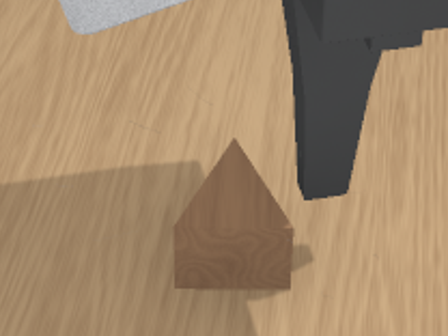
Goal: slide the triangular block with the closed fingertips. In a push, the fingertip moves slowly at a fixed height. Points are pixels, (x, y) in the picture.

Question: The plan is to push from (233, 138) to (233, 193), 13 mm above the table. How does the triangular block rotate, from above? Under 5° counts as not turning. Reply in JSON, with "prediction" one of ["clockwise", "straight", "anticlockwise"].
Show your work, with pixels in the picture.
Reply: In the picture, it goes mostly down.
The center of mass is at (233, 227).
The push's line passes through the center of mass.
Pushing down, through the center of mass, slides it with almost no turn.
Answer: {"prediction": "straight"}
